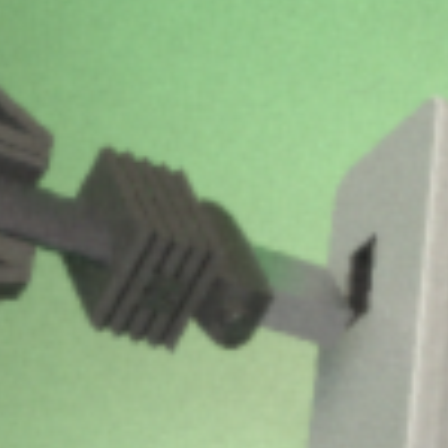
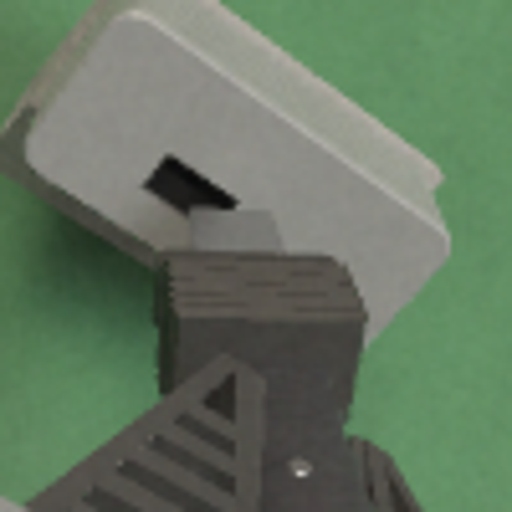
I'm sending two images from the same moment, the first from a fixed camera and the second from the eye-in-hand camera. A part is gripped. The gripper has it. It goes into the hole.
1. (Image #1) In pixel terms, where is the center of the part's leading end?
[332, 308]
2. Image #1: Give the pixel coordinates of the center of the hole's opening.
[359, 282]
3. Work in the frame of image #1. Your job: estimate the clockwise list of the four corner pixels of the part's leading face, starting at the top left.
[329, 270], [353, 313], [334, 347], [310, 303]
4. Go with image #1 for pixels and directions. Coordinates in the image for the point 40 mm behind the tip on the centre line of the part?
[61, 223]
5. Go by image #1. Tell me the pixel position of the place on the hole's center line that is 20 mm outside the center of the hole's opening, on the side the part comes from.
[226, 228]
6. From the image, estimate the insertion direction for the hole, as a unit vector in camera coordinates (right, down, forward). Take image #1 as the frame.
[0.84, 0.37, 0.38]
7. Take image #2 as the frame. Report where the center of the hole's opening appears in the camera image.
[190, 194]
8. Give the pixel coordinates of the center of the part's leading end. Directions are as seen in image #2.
[228, 226]
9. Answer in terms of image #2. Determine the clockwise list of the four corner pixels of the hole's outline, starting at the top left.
[168, 155], [236, 201], [211, 232], [144, 187]
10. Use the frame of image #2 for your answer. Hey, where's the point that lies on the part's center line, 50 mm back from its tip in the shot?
[288, 458]
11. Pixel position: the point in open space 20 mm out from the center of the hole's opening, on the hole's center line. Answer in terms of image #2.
[186, 260]
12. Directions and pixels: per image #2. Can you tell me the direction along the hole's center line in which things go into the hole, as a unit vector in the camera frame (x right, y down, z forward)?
[-0.07, -0.45, 0.89]
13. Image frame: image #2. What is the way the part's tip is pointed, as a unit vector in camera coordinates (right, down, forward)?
[-0.18, -0.48, 0.86]
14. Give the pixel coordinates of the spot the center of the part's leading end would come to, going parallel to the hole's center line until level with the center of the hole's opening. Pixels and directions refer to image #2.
[228, 214]
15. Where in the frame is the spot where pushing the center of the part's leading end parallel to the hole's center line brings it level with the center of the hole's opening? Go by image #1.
[358, 319]
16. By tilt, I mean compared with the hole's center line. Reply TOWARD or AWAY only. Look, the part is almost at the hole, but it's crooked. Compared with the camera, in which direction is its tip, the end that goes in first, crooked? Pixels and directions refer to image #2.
TOWARD
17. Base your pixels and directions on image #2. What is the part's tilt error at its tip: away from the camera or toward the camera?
The tip is off by 2° toward the camera.
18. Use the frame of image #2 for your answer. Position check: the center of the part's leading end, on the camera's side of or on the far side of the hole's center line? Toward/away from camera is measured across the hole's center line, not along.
Far side
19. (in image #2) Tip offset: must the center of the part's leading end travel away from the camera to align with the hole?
No
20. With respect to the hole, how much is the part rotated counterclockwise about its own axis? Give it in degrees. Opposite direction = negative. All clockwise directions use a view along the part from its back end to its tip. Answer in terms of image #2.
31
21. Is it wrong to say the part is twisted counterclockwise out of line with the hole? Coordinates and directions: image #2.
No
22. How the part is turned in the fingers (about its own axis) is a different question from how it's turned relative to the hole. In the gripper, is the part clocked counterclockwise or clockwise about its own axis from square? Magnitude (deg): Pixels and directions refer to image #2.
Counterclockwise, 31°
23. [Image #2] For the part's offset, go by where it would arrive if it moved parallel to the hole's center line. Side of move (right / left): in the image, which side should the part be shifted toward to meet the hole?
Left
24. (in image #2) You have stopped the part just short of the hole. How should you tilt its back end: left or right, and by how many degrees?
Left, 7°
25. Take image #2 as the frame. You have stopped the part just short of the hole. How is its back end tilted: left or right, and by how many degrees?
Right, 7°
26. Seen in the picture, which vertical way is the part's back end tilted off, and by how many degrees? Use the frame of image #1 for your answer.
Down, 4°
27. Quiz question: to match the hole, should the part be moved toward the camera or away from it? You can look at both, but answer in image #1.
Away from it
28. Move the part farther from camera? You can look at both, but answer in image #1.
Yes
